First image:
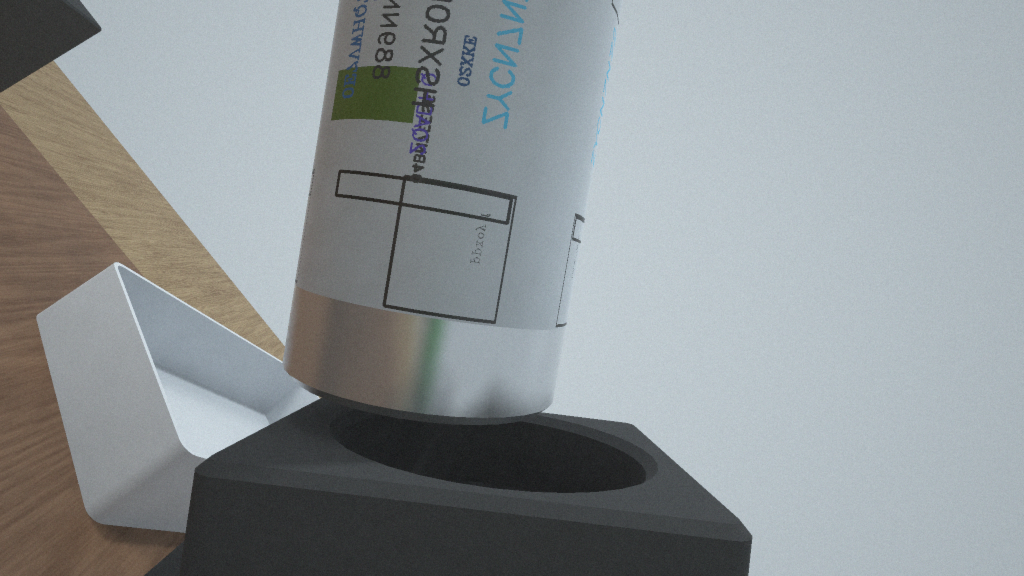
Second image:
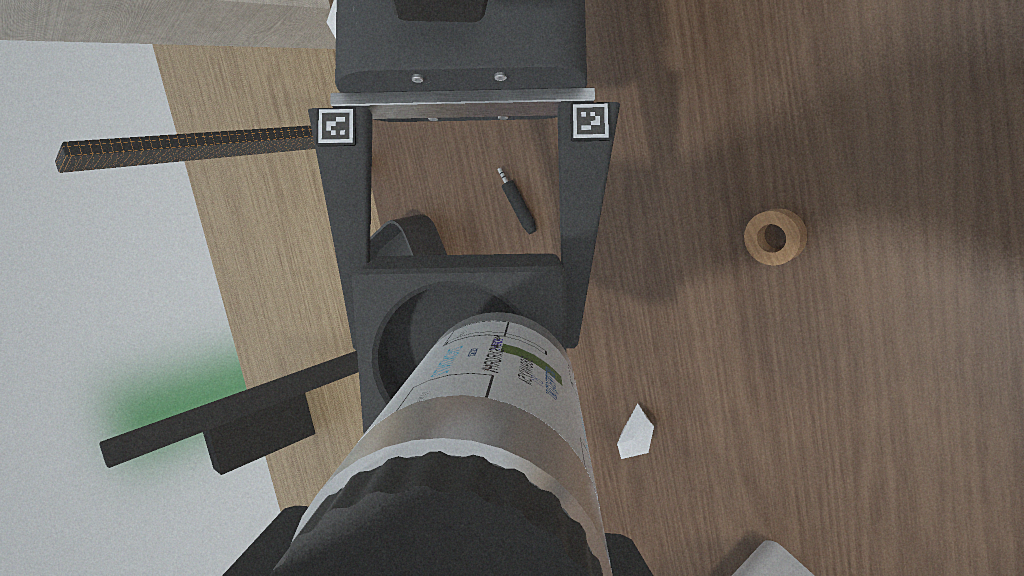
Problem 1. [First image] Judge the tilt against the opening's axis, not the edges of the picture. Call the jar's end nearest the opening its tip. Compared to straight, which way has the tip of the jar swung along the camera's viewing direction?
Away from the camera
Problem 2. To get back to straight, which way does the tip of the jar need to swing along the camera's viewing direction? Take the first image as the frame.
Toward the camera
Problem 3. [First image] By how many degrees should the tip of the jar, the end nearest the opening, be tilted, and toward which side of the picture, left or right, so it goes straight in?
2.2° to the right
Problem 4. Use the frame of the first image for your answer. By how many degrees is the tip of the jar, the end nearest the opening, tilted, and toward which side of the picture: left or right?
2.2° to the left
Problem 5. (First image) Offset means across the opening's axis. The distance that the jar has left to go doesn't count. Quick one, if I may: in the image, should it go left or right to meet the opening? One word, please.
right
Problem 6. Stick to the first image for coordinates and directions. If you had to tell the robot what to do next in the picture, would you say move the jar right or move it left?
I'd say move it right.
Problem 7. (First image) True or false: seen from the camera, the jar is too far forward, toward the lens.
False
